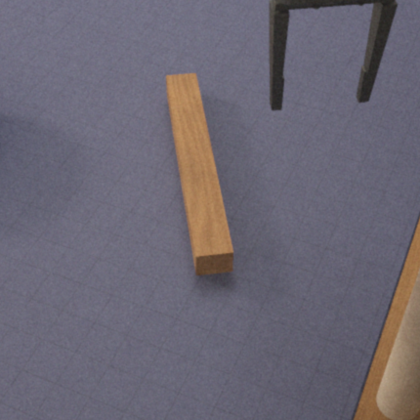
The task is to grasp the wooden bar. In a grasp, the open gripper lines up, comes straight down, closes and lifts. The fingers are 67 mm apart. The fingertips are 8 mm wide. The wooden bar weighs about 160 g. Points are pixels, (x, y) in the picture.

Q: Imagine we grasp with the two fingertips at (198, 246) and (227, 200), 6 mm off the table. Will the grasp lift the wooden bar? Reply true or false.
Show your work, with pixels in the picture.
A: Way in: a finger hits the wooden bar at (202, 232).
Answer: false
